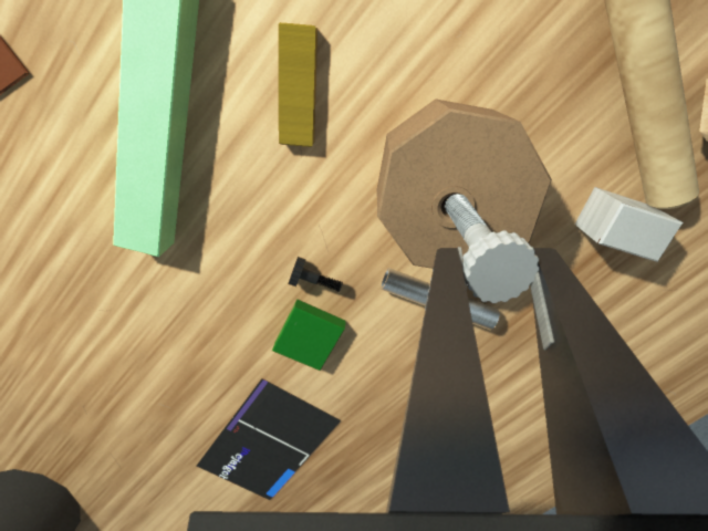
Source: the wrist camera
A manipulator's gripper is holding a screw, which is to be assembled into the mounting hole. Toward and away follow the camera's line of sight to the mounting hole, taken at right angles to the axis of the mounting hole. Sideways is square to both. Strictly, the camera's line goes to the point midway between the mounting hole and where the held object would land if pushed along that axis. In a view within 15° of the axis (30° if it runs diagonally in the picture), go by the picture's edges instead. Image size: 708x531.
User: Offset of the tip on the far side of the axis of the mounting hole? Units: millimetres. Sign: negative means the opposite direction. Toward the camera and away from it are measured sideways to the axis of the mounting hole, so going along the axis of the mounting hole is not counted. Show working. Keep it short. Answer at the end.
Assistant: Tip at (456, 204), mounting hole at (453, 207)
Gap along the axis ≈ 11.5 mm
Pushed straight in, it lands at (451, 194)
Its miss has a component of 12.5 px closer to the camera
Scale that way ≈ 2.57 px/mm
Offset = 12.5 / 2.57 = 4.9 mm
So: -4.9
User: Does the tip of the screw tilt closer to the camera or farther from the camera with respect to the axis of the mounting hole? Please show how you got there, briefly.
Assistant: Tip at (456, 204)
30 mm back along its center line: (486, 249)
If it were straight, that would be at (474, 236)
The difference has a component of 17.8 px farther from the camera
At about 3.2 px/mm, that's 17.8 / 3.2 = 5.6 mm
Its back end leans asin(5.6 / 30) = 11° that way, so its tip points closer to the camera
So: closer
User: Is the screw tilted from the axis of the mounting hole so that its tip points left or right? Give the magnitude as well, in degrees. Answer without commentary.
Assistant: 3 degrees left
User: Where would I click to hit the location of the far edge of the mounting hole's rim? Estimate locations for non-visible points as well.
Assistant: (458, 217)
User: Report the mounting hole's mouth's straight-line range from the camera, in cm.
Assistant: 16.9 cm
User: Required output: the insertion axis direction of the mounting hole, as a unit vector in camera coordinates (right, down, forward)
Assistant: [0.02, -0.42, 0.91]
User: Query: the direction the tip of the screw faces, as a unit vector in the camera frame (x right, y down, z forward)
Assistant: [-0.12, -0.54, 0.83]
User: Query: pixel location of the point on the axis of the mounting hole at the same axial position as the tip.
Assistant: (458, 218)
